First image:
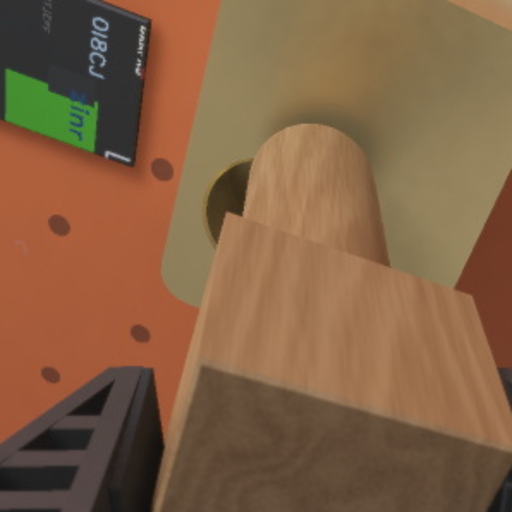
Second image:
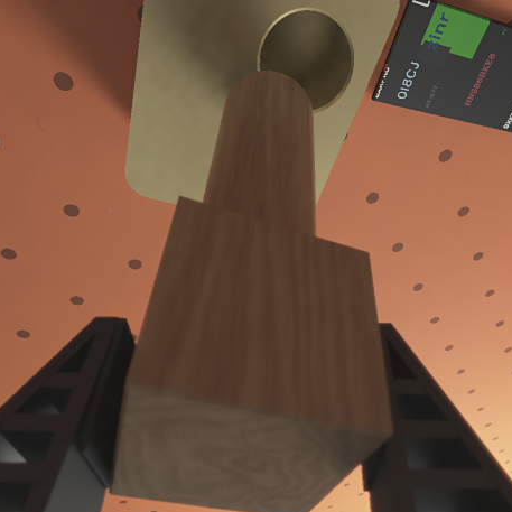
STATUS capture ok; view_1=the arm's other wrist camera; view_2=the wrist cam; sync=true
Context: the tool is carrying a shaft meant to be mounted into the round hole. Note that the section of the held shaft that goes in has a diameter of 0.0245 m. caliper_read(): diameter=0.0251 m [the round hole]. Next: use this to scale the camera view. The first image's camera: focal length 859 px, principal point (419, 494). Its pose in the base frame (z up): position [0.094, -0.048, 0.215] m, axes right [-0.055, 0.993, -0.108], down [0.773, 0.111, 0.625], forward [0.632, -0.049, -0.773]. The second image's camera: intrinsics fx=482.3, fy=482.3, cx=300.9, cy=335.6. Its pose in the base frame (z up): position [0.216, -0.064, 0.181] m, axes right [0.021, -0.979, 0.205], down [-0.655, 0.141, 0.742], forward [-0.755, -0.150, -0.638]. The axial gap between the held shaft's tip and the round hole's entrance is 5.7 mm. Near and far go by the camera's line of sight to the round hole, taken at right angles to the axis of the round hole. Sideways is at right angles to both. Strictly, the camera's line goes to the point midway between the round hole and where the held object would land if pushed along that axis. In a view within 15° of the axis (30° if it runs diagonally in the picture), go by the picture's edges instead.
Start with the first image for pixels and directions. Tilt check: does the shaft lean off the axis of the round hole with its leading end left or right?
left
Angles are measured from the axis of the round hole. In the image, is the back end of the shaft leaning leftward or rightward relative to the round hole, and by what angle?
Rightward, 5.2°
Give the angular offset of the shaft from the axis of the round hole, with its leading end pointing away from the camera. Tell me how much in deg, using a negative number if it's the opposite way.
4.9
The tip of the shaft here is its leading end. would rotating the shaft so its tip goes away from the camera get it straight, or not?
no
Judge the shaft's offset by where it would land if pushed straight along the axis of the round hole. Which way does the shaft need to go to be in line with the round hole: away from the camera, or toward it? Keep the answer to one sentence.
It needs to go away from the camera.
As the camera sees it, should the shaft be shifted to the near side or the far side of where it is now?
the far side
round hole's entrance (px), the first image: (265, 222)
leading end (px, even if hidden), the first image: (312, 186)
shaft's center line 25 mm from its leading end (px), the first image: (313, 235)
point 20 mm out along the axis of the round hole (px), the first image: (250, 265)
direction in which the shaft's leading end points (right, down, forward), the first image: [-0.10, -0.62, 0.78]
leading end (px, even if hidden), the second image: (269, 114)
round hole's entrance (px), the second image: (305, 65)
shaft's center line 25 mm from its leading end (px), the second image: (264, 162)
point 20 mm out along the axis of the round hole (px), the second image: (315, 94)
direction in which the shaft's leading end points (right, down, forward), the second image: [0.00, -0.77, 0.64]
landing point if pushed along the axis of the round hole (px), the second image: (267, 106)
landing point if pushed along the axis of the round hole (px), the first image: (315, 175)
